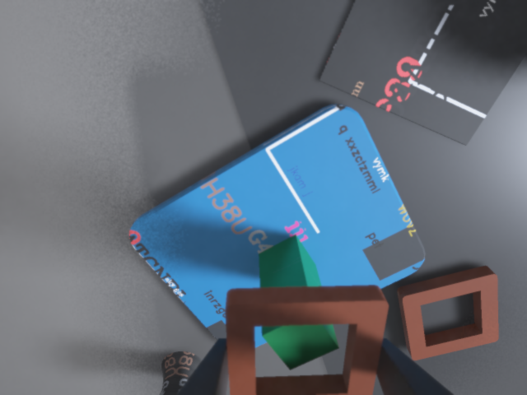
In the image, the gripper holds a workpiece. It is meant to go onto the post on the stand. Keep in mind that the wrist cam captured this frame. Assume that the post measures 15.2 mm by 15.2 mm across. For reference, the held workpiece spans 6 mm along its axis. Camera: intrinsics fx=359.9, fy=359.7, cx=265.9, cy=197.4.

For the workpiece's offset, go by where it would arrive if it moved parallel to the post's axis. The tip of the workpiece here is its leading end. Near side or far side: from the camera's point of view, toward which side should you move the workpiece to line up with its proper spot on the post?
Far side

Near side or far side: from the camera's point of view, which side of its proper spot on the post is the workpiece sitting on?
Near side

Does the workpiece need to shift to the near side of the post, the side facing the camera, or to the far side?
far

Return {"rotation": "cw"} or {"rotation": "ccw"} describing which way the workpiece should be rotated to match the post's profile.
{"rotation": "ccw"}
